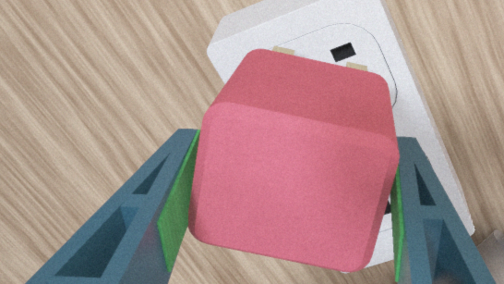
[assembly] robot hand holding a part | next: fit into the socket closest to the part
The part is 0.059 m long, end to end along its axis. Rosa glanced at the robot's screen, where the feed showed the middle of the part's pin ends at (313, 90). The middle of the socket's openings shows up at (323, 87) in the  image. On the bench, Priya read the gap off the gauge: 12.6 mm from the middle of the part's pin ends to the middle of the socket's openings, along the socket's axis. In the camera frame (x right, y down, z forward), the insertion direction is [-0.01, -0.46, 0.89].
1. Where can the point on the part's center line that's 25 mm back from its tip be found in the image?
(305, 125)
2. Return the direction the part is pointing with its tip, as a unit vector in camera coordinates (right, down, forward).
[0.03, -0.29, 0.96]
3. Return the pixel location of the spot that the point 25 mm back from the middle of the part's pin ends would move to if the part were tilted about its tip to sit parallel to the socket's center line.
(309, 140)
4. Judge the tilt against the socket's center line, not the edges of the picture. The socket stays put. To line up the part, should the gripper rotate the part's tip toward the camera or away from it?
Rotate the tip 10° toward the camera.
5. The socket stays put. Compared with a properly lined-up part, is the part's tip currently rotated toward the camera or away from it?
The tip is rotated 10° away from the camera.
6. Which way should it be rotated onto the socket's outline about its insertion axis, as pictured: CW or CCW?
CCW
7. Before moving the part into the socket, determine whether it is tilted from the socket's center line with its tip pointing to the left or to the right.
Right
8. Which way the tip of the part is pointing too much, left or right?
It points too much to the right.
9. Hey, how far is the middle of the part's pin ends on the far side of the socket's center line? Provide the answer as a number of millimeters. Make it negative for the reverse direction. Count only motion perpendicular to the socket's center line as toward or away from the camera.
-6.3
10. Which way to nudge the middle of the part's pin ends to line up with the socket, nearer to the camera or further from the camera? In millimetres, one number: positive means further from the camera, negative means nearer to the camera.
+6.3
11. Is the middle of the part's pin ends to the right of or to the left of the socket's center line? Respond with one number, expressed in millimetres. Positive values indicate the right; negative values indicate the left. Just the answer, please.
-3.1
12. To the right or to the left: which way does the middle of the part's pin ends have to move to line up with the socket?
Right
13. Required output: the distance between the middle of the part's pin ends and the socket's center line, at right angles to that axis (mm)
7.1
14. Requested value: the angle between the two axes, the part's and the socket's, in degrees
11
